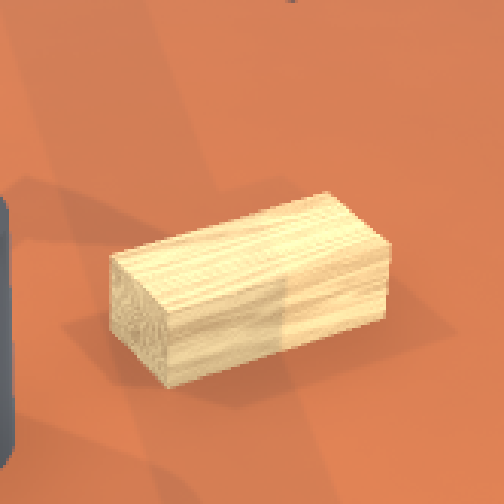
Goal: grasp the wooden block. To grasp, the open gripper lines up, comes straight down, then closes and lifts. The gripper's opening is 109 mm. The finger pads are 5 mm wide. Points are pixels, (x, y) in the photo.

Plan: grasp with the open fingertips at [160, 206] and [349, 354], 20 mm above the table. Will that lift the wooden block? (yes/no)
yes
